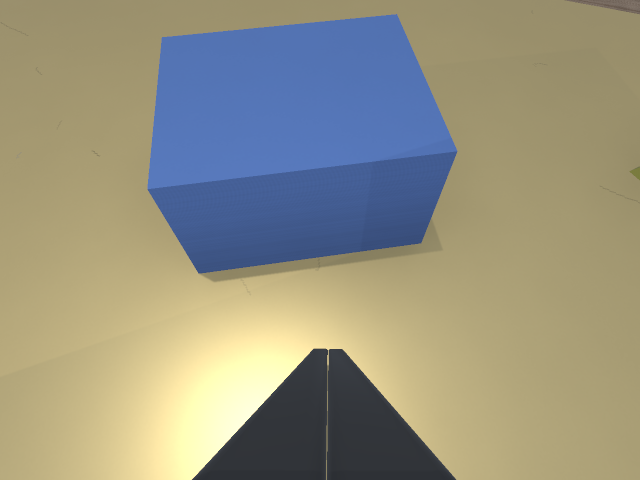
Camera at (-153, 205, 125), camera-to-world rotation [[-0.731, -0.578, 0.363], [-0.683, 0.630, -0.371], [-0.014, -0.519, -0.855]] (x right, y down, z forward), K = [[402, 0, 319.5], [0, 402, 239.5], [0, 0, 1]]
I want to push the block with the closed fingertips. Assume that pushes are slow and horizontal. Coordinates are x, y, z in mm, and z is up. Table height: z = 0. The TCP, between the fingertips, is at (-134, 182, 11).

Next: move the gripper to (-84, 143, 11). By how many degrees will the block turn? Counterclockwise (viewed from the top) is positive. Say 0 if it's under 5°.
0

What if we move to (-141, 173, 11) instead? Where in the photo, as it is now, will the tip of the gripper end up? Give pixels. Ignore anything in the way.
(370, 353)

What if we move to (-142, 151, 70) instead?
(486, 173)

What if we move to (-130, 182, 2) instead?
(319, 359)
